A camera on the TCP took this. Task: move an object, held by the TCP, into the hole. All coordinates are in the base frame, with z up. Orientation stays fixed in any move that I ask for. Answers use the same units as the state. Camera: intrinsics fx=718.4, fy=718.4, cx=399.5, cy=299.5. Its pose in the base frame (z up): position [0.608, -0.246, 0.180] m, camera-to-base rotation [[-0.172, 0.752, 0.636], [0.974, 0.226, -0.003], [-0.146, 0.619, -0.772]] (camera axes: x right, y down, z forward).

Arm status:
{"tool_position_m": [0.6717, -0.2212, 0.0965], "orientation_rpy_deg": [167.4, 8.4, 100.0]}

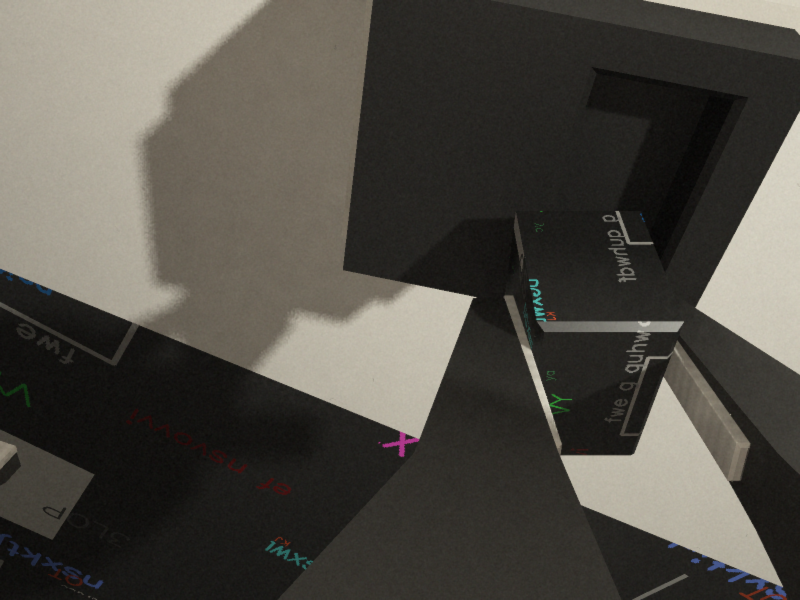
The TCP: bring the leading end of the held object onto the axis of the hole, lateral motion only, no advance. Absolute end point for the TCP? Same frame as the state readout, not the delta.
[0.6557, -0.2160, 0.0965]
